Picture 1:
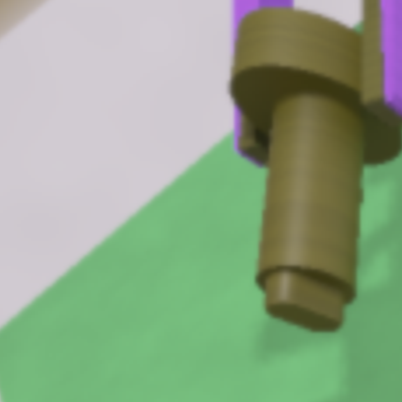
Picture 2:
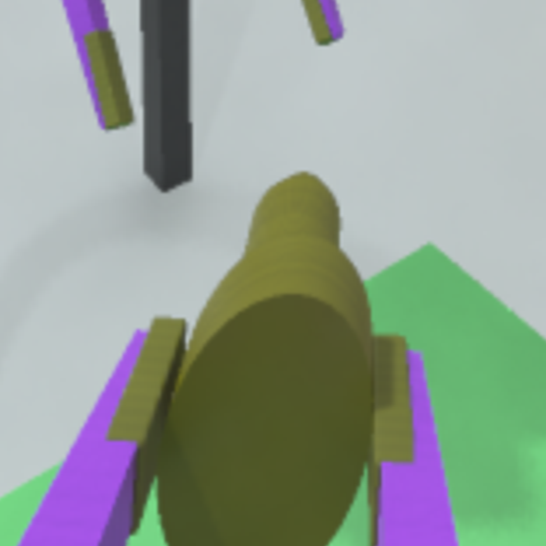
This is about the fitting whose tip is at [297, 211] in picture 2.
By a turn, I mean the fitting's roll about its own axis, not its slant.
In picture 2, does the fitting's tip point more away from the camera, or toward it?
away
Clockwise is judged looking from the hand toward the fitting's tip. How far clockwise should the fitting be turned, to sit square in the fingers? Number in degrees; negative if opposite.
-14.1
